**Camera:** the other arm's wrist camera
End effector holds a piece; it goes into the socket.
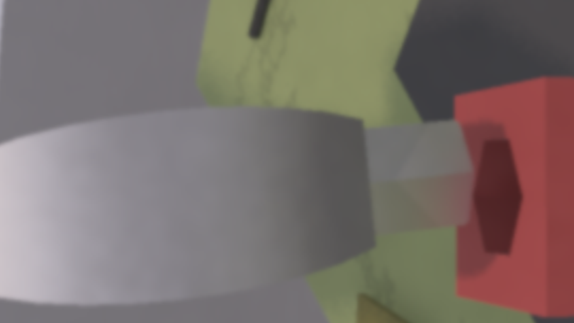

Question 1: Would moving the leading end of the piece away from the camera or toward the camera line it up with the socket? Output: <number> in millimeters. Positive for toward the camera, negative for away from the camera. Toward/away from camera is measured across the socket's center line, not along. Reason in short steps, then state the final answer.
Leading end at (454, 172), socket at (496, 196)
Gap along the axis ≈ 5.8 mm
Pushed straight in, it lands at (506, 172)
Its miss has a component of 9.9 px toward the camera
Scale that way ≈ 3.62 px/mm
Offset = 9.9 / 3.62 = 2.7 mm
Answer: -2.7

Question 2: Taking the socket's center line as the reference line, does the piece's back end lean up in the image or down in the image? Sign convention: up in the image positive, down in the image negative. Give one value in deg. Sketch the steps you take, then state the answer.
Leading end at (454, 172)
30 mm back along its center line: (158, 204)
If it were straight, that would be at (156, 172)
The difference has a component of 31.4 px down in the image
At about 10.56 px/mm, that's 31.4 / 10.56 = 3.0 mm
Its back end leans asin(3.0 / 30) = 6° that way, so its leading end points up in the image
Answer: -6

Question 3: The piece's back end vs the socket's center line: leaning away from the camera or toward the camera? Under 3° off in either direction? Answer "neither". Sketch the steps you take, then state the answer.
Leading end at (454, 172)
30 mm back along its center line: (158, 204)
If it were straight, that would be at (156, 172)
The difference has a component of 0.1 px away from the camera
At about 1.24 px/mm, that's 0.1 / 1.24 = 0.1 mm
Its back end leans asin(0.1 / 30) = 0° that way
Answer: neither

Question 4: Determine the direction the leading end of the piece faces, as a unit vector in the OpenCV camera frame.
[0.94, -0.11, 0.33]

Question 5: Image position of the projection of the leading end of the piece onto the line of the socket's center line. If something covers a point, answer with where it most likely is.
(445, 197)
